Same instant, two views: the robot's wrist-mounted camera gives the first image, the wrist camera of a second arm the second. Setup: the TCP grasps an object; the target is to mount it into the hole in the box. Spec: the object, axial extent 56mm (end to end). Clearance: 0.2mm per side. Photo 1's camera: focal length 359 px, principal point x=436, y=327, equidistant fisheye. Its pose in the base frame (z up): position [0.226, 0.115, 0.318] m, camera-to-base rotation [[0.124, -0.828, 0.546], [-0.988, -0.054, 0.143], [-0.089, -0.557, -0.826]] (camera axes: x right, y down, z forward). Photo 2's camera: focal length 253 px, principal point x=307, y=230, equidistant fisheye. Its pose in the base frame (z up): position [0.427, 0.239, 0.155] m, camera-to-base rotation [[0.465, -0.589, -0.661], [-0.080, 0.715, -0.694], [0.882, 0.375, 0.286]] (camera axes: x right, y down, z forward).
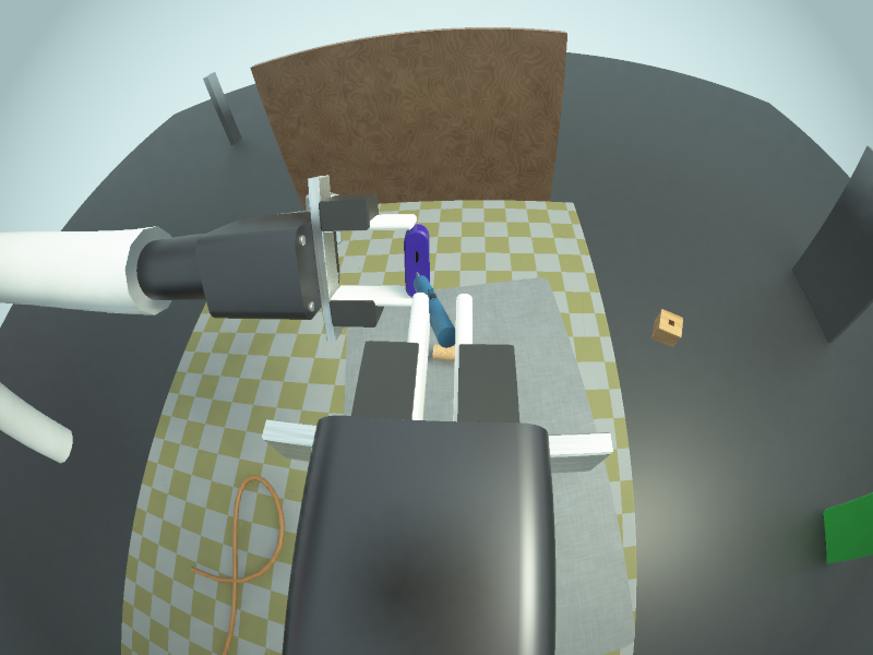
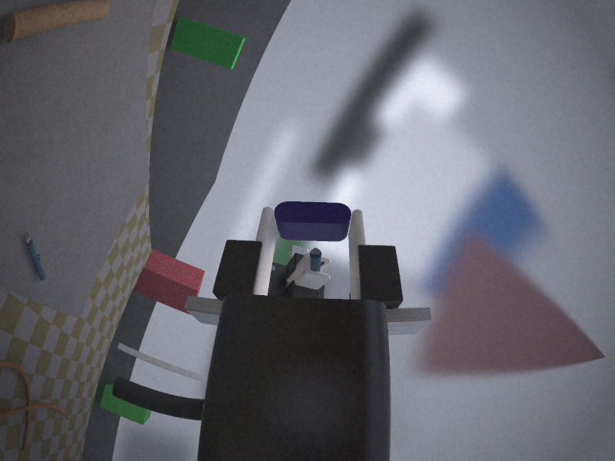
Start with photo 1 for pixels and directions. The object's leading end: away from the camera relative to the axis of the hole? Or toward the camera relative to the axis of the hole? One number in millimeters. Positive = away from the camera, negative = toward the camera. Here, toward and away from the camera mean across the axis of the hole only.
3.1

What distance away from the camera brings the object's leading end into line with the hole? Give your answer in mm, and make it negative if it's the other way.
-3.1

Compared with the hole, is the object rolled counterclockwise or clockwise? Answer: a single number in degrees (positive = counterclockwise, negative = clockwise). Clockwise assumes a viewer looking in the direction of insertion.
0

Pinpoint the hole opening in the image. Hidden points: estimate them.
x=417, y=257

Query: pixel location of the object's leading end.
x=416, y=275

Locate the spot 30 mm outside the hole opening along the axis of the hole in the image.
x=415, y=278

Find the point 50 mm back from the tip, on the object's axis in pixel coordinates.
x=443, y=328

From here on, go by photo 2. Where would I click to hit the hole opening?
x=322, y=231

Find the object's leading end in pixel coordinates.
x=315, y=248

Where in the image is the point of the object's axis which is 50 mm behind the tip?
x=315, y=270

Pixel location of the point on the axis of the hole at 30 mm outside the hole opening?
x=320, y=259

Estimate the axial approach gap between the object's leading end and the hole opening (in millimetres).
17.5 mm

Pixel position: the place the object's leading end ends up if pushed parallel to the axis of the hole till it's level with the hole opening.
x=315, y=231

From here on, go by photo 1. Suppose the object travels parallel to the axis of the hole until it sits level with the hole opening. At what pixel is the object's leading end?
x=417, y=263
